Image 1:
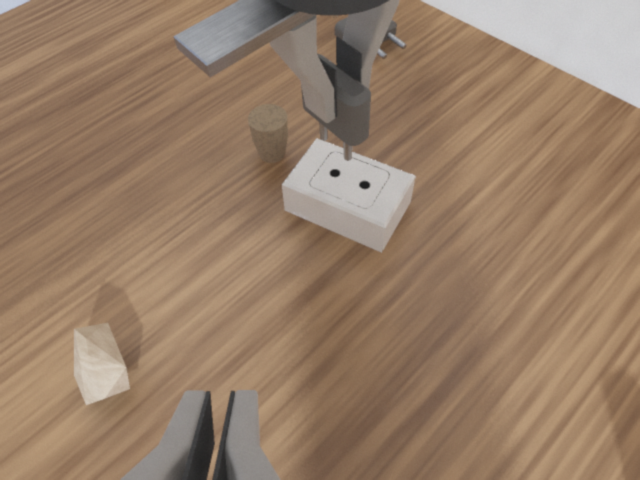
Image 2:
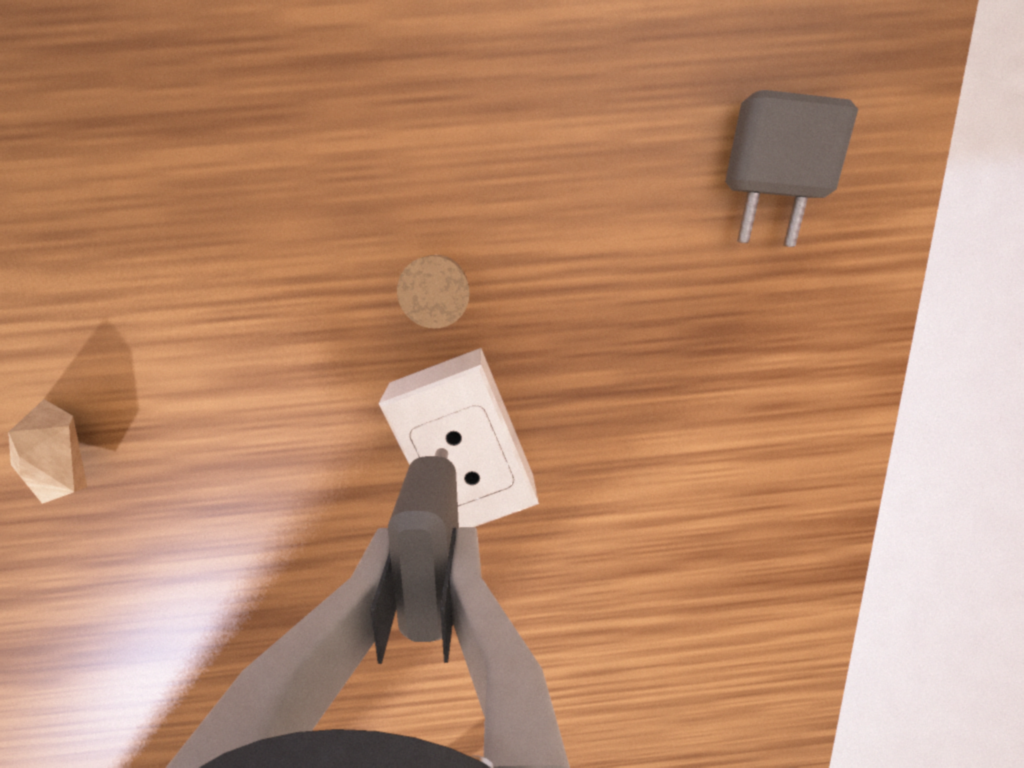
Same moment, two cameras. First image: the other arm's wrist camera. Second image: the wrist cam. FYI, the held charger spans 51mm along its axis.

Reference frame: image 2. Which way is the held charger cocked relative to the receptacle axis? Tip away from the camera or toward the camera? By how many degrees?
Toward, 2°

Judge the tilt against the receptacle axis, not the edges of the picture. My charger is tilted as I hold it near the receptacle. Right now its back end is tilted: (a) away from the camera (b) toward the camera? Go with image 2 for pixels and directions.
a

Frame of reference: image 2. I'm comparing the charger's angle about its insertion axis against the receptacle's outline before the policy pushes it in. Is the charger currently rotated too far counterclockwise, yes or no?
No.

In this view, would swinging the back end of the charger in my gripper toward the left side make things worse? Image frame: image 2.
Yes

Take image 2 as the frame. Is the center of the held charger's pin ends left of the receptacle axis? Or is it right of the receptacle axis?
Left

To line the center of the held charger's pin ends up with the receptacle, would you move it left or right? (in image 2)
Right

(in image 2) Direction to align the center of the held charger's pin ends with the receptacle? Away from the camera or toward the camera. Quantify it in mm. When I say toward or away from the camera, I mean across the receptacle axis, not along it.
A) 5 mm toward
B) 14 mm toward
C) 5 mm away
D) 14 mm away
C

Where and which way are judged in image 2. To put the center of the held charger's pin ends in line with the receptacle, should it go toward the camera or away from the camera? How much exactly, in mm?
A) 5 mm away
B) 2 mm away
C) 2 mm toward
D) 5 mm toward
A
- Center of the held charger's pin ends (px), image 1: (335, 148)
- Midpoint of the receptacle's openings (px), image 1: (349, 178)
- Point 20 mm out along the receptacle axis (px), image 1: (350, 154)
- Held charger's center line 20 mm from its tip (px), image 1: (335, 121)
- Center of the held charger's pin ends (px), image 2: (443, 477)
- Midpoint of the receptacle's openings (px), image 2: (463, 458)
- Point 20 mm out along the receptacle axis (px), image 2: (461, 485)
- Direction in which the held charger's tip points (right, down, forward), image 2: [-0.01, -0.34, 0.94]
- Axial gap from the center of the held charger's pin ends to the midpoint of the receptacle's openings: 25 mm
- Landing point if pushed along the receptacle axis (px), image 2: (447, 445)
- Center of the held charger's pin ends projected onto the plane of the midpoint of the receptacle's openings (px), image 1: (335, 178)

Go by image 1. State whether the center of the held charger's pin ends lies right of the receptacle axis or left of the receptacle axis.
Left

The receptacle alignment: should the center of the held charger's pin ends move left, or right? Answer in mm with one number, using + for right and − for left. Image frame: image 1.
8
